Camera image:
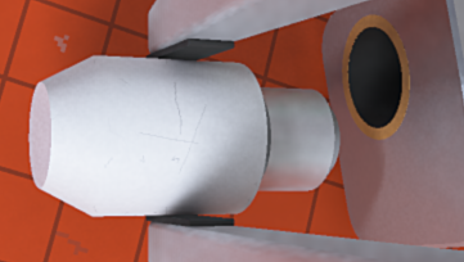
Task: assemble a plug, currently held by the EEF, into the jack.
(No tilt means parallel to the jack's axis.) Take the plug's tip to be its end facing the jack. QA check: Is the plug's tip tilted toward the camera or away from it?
The tip is tilted 3° away from the camera.
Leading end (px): [321, 140]
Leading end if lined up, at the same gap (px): [315, 84]
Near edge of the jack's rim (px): [402, 73]
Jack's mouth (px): [373, 77]
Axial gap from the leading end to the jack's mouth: 9.7 mm
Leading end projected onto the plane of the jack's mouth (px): [379, 132]
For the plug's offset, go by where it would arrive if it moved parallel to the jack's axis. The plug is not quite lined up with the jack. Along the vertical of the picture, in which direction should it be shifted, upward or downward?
Upward
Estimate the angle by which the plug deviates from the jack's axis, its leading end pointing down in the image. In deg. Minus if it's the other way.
+7
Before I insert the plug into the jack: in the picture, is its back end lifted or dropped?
Lifted
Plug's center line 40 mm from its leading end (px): [49, 135]
